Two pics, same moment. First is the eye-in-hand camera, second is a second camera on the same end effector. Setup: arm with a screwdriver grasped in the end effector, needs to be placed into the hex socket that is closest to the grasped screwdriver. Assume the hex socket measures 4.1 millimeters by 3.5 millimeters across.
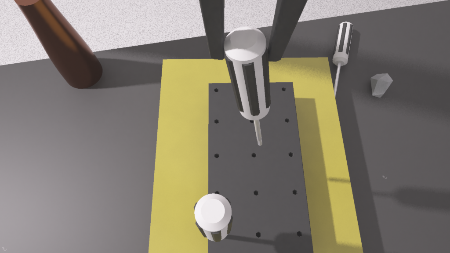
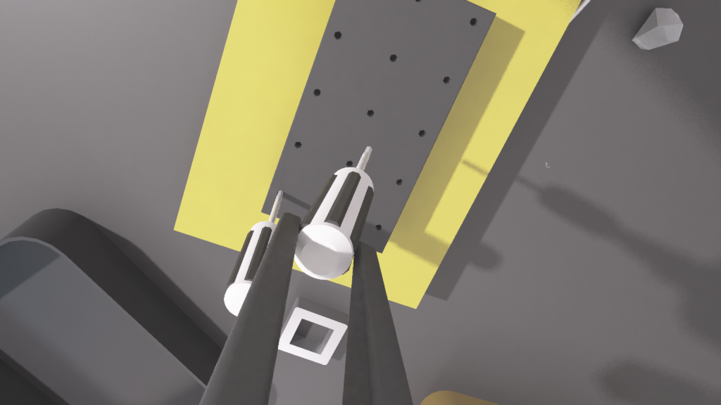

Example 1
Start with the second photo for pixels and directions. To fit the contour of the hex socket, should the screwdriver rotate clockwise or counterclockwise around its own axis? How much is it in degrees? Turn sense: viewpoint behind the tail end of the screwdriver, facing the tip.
Unclear from this view: probably between 10° clockwise and 30° counterclockwise. A closer look or another angle would help.
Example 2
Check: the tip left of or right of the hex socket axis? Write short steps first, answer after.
Tip at (368,149), hex socket at (370,113)
Gap along the axis ≈ 41.9 mm
Pushed straight in, it lands at (366,124)
Its miss has a component of 5.1 px left
Scale that way ≈ 1.87 px/mm
Offset = 5.1 / 1.87 = 2.7 mm
Final answer: left
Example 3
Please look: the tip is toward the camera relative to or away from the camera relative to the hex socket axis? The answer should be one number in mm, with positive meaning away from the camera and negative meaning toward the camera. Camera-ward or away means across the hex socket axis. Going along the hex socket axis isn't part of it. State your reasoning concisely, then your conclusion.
The second photo: tip at (368,149), hex socket at (370,113)
The first photo: tip at (260,143), hex socket at (254,155)
Let g be the gap along the axis, d the offset away from the second photo's camera, and s the offset to the right in the second photo
s ≈ -2.7 mm
In the second photo it looks 16.1 mm out along the axis: 0.25 g + 0.97 d + 0.02 s = 16.1
In the first photo it looks 8.5 mm out along the axis: 0.34 g - 0.67 d + 0.66 s = 8.5
Solving: g = 41.8 mm, d = 5.9 mm
Final answer: 5.9
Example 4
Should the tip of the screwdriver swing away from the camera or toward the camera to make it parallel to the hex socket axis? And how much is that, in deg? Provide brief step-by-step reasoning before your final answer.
Tip at (368,149)
50 mm back along its center line: (353,183)
If it were straight, that would be at (372,191)
The difference has a component of 9.5 px toward the camera
At about 2.47 px/mm, that's 9.5 / 2.47 = 3.8 mm
Its tail end leans asin(3.8 / 50) = 4° that way, so its tip points away from the camera
Final answer: toward, 4°
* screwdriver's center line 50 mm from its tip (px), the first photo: (255,111)
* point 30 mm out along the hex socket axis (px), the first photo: (257,141)
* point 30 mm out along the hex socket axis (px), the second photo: (372,129)
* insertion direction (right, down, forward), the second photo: [-0.01, -0.41, 0.91]
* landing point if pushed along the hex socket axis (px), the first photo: (254,162)
